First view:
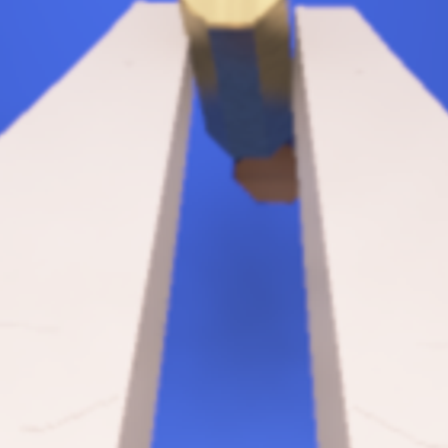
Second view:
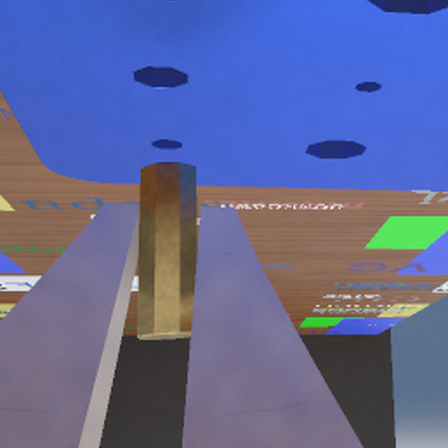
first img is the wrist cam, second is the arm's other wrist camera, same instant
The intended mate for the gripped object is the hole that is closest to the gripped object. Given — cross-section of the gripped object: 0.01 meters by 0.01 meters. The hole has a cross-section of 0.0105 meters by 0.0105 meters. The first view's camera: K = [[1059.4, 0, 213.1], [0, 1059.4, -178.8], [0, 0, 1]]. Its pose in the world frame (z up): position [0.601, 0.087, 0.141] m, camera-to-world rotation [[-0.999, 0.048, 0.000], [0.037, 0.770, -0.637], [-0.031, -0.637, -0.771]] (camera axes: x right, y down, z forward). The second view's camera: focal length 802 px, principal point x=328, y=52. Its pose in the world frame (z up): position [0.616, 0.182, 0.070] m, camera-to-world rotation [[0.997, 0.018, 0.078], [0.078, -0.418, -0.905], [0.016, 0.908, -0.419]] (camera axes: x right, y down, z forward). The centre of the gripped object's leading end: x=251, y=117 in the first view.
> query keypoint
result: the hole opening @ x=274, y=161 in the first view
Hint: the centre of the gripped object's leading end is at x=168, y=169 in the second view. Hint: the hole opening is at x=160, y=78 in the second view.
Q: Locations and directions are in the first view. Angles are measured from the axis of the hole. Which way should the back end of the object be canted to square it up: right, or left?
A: It should be canted right.
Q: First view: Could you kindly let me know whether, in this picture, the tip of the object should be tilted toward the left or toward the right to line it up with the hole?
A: The tip should be tilted toward the left.
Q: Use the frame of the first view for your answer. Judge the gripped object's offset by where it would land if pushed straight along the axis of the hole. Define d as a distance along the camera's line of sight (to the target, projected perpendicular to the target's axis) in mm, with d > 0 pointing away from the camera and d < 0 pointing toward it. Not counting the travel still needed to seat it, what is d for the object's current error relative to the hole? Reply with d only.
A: -2.7
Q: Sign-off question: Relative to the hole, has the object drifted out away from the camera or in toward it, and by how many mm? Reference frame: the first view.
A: In toward the camera, 2.7 mm
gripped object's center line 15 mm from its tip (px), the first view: x=242, y=52
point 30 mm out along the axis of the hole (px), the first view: x=278, y=50
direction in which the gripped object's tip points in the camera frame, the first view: [0.09, 0.65, 0.75]
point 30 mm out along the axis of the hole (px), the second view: x=148, y=231
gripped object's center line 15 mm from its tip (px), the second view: x=168, y=252
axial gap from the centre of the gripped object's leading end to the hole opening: 19.1 mm
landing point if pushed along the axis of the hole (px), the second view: x=175, y=73
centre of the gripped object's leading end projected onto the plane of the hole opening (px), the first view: x=251, y=180
